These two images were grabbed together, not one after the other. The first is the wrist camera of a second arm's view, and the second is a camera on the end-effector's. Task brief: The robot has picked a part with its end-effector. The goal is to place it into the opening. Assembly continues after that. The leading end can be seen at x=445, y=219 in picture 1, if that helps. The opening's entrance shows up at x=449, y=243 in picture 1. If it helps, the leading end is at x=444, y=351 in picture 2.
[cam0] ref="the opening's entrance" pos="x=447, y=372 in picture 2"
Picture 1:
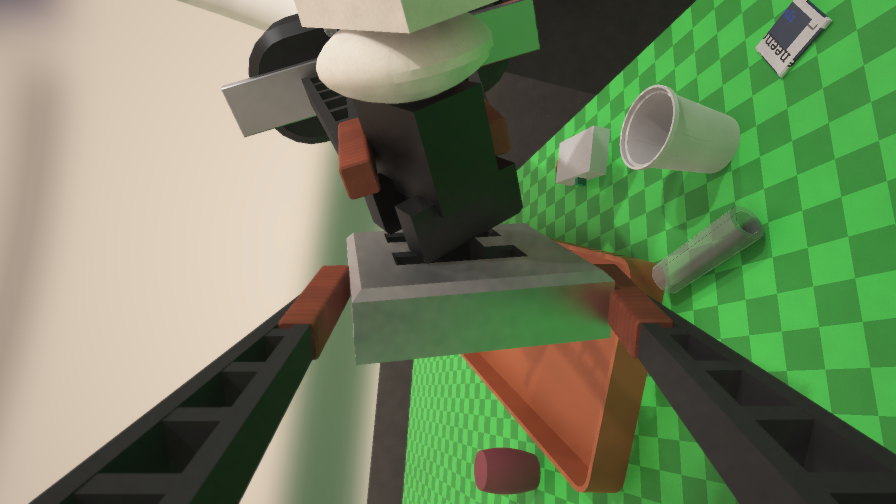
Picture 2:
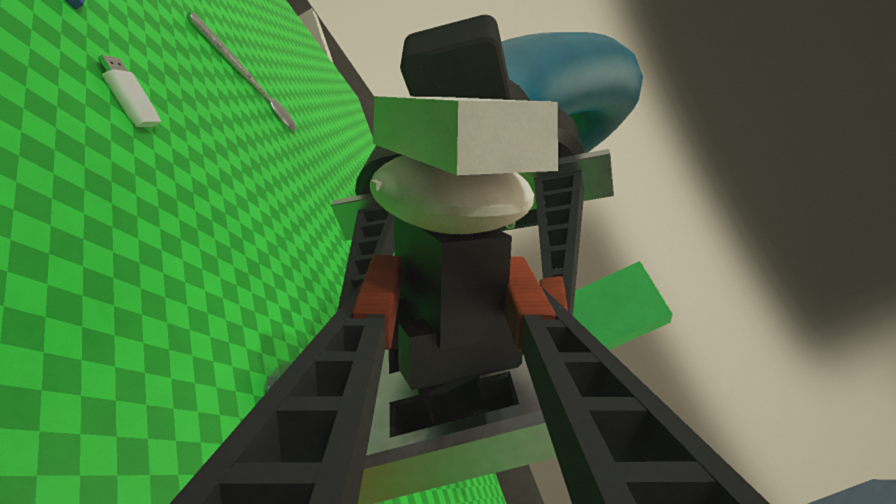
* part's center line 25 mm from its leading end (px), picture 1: x=421, y=131
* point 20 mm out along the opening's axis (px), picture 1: x=449, y=169
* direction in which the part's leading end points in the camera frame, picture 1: [0.23, 0.81, 0.54]
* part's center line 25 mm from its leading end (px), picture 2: x=446, y=262
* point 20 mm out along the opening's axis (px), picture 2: x=427, y=317
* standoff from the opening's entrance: 6.9 mm
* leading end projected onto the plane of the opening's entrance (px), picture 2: x=450, y=369
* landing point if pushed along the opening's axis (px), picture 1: x=446, y=244

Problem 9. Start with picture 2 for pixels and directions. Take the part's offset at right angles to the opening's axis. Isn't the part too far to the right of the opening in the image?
Yes

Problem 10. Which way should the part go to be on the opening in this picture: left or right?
left

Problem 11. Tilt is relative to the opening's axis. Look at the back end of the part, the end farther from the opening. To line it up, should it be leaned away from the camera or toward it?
Toward it

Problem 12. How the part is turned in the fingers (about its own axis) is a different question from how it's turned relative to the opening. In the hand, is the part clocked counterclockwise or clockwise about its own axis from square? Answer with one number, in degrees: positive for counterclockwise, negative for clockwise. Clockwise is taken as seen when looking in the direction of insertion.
21

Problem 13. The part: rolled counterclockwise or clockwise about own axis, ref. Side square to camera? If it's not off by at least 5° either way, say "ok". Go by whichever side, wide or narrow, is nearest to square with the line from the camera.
counterclockwise

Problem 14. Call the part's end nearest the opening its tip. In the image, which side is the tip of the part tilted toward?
Left

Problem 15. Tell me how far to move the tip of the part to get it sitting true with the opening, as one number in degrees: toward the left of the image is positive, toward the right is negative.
-18°

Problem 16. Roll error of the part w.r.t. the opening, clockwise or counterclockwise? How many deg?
18° counterclockwise

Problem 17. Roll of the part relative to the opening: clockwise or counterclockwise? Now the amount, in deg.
18° counterclockwise

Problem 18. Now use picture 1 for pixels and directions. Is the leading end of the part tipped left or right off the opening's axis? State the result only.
right

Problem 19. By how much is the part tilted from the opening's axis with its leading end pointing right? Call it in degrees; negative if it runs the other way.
13

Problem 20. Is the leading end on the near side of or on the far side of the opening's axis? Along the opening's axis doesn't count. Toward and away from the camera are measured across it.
near side

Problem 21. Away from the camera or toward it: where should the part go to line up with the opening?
Away from it

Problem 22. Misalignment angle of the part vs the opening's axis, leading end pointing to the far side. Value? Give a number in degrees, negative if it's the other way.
18
